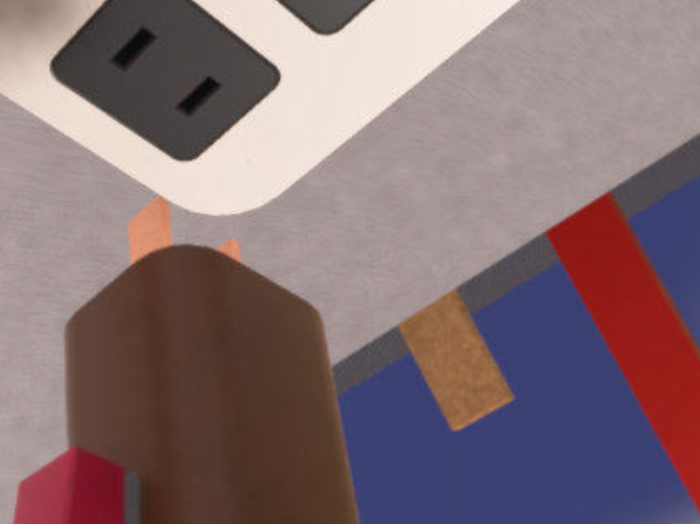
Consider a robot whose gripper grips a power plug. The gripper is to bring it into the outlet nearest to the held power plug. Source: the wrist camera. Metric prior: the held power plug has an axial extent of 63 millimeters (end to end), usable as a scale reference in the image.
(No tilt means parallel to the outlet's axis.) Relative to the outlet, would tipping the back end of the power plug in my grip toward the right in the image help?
No
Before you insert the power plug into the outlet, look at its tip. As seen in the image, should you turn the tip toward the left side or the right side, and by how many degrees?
The right side, 1.7 degrees
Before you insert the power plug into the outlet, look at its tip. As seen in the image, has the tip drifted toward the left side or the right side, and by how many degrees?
The left side, 1.7 degrees
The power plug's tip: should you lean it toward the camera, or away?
away
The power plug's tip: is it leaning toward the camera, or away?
toward
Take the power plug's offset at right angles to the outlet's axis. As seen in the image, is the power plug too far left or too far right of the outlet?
Too far right
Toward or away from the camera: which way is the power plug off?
Away from the camera
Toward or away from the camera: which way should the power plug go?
Toward the camera
